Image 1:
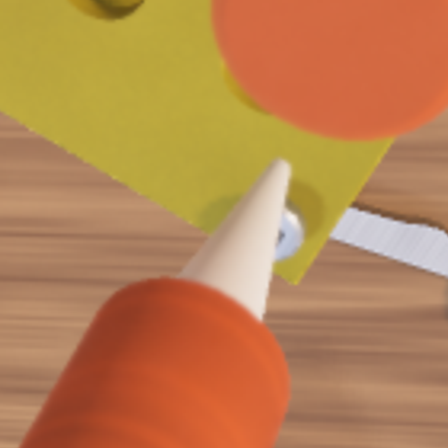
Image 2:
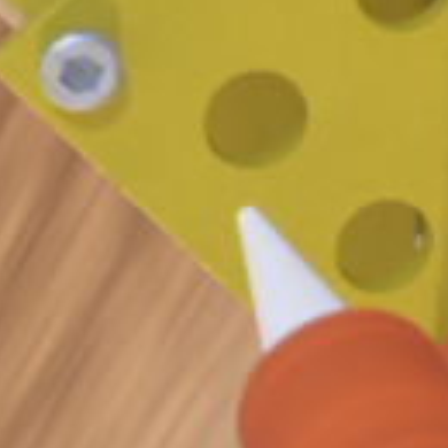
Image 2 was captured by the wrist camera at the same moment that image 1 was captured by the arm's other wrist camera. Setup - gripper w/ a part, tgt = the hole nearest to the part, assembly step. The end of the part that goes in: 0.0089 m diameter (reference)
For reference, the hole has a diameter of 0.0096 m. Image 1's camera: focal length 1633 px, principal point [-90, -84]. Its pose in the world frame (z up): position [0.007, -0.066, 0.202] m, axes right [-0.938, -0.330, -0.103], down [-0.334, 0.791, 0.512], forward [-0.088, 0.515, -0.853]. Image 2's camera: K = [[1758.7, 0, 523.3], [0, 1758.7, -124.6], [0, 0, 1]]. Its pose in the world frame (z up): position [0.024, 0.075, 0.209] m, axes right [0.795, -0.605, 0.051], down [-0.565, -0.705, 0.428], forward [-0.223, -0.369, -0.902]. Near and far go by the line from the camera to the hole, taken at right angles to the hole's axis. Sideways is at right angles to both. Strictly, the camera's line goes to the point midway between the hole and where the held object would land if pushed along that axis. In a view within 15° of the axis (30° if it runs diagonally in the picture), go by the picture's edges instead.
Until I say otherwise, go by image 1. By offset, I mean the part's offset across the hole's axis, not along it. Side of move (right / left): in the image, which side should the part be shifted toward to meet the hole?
Left

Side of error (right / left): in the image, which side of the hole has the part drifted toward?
Right

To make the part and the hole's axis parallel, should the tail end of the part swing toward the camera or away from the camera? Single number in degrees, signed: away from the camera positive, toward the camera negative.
3

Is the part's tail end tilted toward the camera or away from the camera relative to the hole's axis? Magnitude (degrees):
3 deg toward

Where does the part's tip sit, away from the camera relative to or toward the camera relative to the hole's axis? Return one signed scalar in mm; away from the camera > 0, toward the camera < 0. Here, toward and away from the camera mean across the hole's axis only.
0.1
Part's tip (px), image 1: [279, 168]
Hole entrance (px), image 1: [270, 71]
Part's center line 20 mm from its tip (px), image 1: [224, 286]
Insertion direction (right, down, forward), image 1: [0.41, -0.37, 0.83]
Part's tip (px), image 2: [248, 217]
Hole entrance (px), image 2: [256, 120]
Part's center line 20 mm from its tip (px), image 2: [304, 329]
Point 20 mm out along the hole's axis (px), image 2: [298, 205]
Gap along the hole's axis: 14.3 mm
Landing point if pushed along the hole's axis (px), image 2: [221, 155]
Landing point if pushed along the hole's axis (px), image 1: [313, 92]

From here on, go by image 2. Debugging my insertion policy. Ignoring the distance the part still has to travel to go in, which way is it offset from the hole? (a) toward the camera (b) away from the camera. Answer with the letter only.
b

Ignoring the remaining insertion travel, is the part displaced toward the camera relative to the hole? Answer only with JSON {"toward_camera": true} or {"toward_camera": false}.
{"toward_camera": false}
